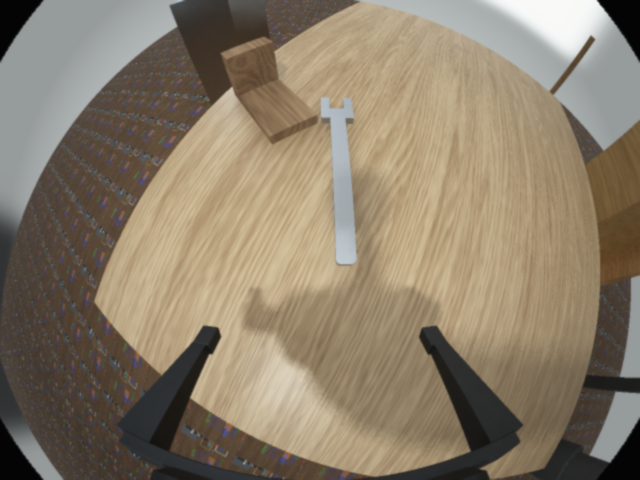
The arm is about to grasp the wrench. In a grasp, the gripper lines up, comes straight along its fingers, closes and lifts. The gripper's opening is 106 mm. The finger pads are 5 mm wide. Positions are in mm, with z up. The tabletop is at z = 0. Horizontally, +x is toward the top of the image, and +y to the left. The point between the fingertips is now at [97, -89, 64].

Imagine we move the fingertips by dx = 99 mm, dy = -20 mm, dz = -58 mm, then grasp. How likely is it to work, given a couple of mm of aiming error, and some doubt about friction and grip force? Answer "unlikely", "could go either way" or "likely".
likely

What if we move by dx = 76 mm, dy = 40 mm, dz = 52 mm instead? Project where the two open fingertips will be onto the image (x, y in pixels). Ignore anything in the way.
[128, 161] and [354, 137]

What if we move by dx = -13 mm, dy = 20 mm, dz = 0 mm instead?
[189, 350] and [384, 360]

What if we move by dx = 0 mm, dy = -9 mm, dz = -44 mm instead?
[258, 327] and [406, 325]

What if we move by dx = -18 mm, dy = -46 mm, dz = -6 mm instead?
[305, 369] and [477, 349]

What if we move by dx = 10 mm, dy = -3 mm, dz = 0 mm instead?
[226, 315] and [424, 314]

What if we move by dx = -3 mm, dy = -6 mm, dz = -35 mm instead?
[250, 331] and [406, 330]

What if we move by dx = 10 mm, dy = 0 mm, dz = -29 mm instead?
[239, 313] and [401, 313]
